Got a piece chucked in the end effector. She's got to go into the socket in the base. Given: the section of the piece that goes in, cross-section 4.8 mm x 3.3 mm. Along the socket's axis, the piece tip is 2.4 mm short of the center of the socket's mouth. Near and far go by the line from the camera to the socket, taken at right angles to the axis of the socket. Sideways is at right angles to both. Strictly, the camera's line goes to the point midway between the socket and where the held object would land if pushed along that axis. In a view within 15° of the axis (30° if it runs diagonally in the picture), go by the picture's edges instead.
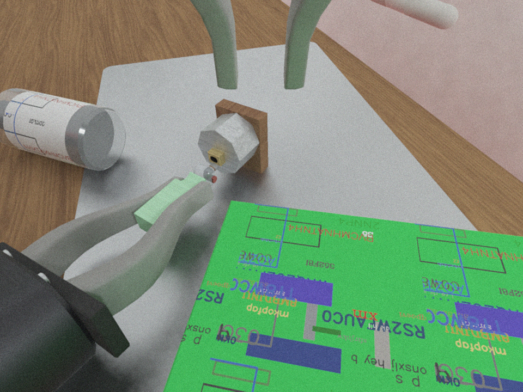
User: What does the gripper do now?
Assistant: Turn the piece 2 degrees anticlockwise, as seen from its rear end. Shift the piece 0.0031 m toward the top of the picture and 0.0005 m away from the viewer. Then slide it straight in.
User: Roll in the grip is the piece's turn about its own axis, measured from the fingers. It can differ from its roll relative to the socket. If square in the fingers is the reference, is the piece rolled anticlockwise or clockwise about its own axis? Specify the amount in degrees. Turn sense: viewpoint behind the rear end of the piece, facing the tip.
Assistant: Unclear from this view: probably between 61 degrees clockwise and 11 degrees clockwise. A closer look or another angle would help.
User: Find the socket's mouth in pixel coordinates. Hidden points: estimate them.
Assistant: (213, 159)
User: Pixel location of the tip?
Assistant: (215, 165)
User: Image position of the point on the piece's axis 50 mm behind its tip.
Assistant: (152, 221)
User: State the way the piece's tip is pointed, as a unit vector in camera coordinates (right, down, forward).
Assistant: [0.55, -0.61, 0.58]
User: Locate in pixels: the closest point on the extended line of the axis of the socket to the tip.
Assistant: (211, 161)
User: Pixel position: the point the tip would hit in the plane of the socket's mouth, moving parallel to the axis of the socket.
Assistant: (217, 163)
